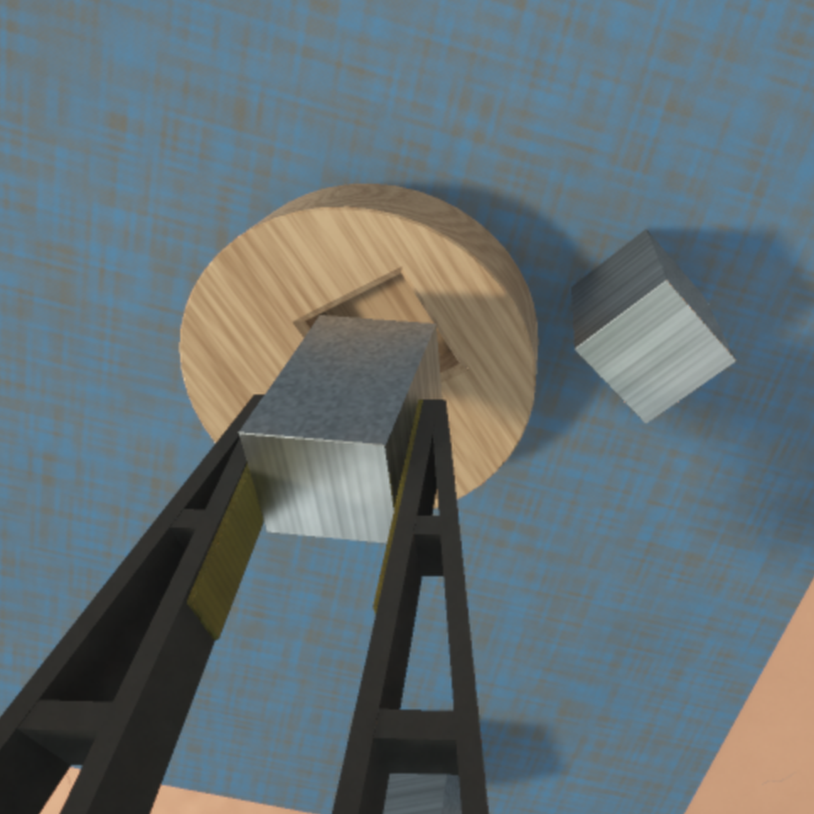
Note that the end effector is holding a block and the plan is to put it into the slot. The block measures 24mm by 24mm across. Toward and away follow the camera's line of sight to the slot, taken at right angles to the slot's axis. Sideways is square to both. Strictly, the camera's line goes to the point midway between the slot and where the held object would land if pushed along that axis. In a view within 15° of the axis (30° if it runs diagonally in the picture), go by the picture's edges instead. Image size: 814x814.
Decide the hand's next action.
Swing the block's back end 10.5° toward the camera, pivoting on its leading end. Roll it 29.2° counterclockwise, as seen from its back end. Move the block 2.4 mm left and 3.3 mm away from the camera. Then guide it straight in.

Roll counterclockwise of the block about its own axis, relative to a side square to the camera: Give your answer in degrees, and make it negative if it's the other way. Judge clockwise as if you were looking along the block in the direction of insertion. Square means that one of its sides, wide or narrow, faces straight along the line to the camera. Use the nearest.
25.6

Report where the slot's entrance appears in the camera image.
(381,346)

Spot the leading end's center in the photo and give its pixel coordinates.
(384,365)

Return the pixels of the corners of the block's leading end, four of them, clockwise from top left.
(320,314), (436,323), (443,412), (336,403)

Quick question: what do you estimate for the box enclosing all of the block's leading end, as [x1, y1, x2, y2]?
[320, 314, 443, 412]

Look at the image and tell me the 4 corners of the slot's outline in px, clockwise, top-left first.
(302,324), (399,275), (458,367), (364,411)

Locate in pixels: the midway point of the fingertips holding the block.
(355,418)

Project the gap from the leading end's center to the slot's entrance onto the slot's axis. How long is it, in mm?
11.3 mm

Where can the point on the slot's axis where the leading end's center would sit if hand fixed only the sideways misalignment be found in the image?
(367,372)

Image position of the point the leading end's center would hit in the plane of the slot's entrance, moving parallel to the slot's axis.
(396,339)

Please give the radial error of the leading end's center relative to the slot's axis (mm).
4.1 mm
